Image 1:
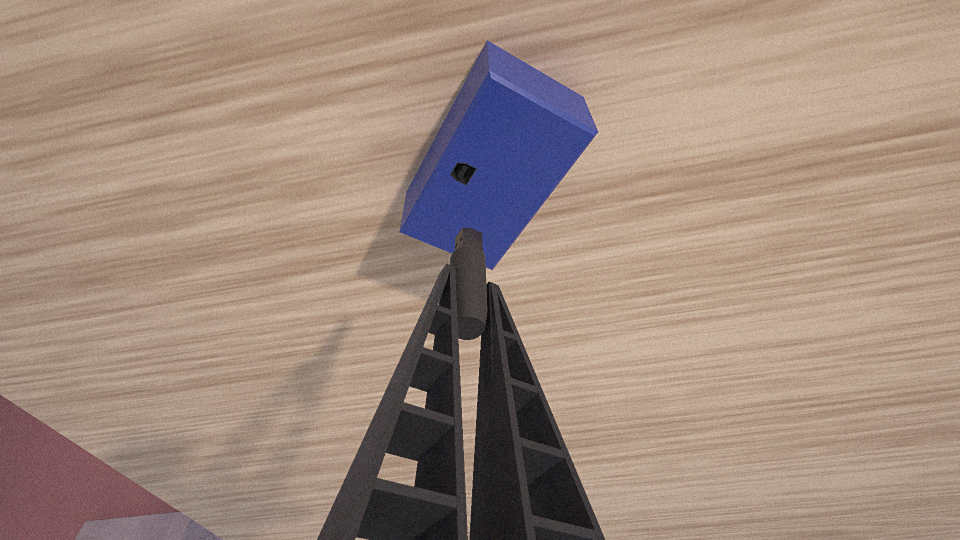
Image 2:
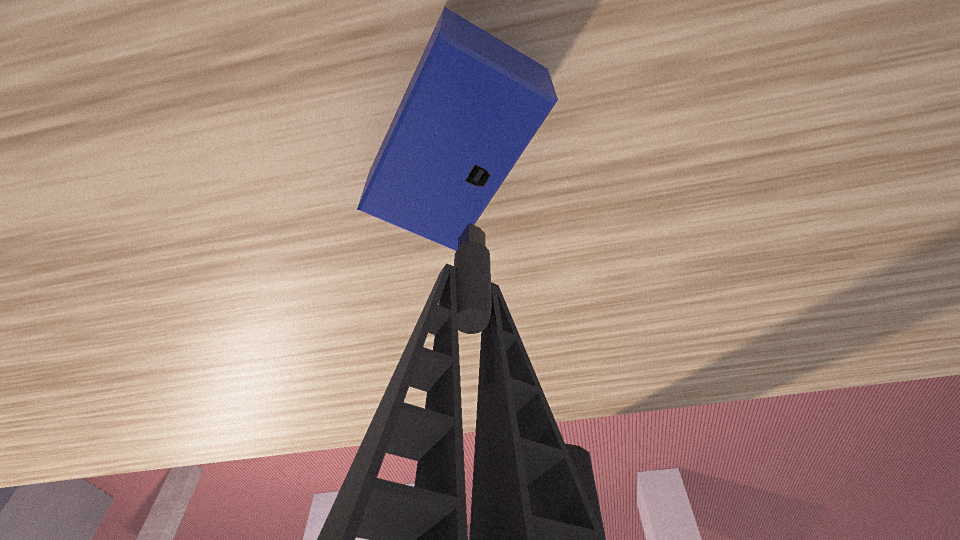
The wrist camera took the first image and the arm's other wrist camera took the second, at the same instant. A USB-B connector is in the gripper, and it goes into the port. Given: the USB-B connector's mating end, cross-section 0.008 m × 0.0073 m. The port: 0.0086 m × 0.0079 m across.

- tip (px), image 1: (467, 236)
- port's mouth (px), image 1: (462, 172)
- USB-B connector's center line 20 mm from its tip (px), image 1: (467, 274)
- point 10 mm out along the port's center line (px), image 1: (462, 185)
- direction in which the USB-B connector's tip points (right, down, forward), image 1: [-0.01, -0.68, 0.73]
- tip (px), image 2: (472, 234)
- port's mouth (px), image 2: (478, 176)
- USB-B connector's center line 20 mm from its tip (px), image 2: (471, 270)
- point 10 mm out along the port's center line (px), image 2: (478, 189)
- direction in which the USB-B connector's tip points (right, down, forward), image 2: [0.00, -0.64, 0.77]
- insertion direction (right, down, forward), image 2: [-0.01, -0.66, 0.75]
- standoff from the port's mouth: 41.9 mm
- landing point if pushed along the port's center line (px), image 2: (472, 174)
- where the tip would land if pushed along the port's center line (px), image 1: (468, 174)
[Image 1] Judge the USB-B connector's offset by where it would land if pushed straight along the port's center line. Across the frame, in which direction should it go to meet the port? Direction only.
left
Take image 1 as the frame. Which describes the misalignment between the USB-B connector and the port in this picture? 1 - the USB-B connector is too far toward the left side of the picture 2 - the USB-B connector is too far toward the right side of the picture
2
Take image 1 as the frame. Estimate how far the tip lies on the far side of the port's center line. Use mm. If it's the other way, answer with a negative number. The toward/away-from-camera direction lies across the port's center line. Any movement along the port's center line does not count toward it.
0.9
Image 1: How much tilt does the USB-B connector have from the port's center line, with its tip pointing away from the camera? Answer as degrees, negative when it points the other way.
-1
